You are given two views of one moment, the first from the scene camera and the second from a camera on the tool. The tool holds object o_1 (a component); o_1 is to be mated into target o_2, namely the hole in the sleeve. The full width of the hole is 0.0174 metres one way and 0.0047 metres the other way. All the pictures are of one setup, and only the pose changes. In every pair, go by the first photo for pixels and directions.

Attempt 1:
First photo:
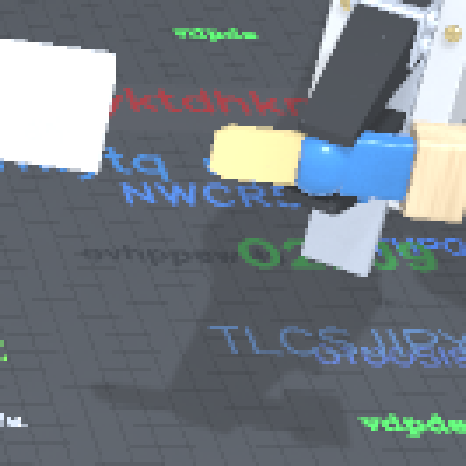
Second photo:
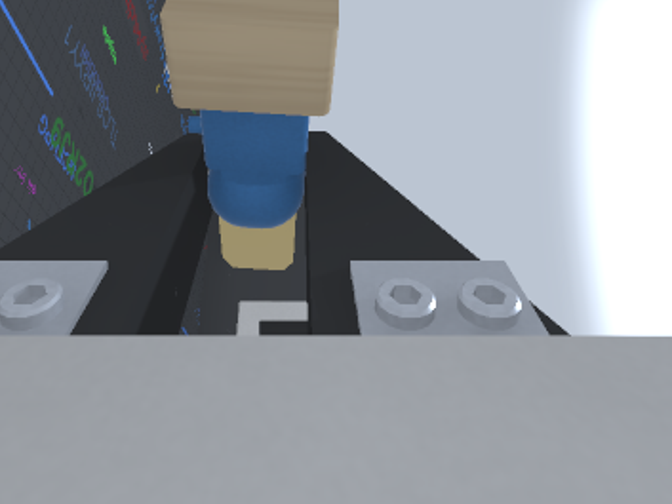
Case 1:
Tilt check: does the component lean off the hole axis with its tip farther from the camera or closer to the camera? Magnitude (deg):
0 degrees

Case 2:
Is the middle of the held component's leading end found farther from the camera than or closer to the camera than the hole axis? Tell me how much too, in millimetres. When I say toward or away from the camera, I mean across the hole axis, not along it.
farther, 4.4 mm
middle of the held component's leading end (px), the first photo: (212, 150)

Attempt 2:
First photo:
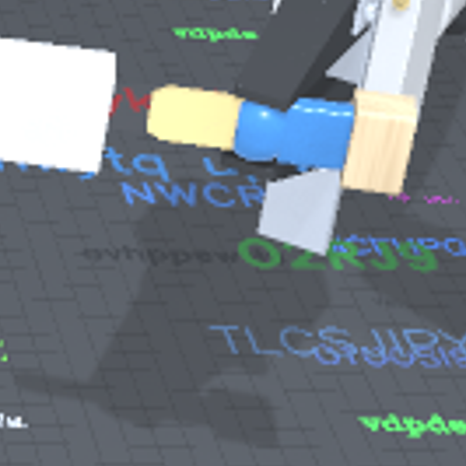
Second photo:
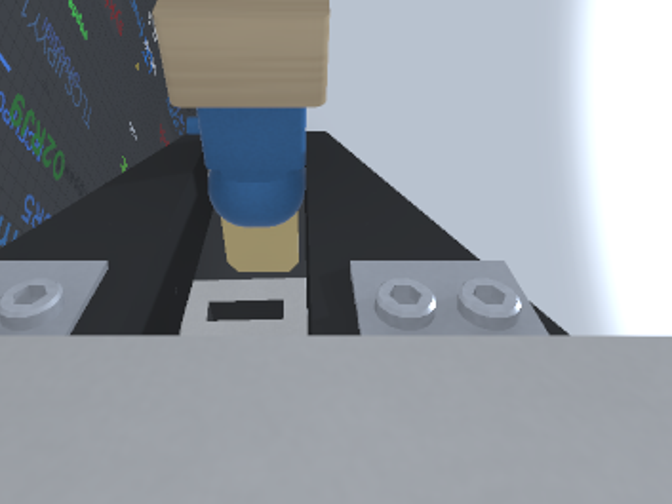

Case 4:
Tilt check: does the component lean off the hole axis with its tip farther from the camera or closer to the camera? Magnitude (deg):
farther, 3 degrees

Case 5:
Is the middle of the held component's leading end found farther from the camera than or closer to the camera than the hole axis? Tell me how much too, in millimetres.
closer, 5.9 mm
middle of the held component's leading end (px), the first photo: (149, 110)
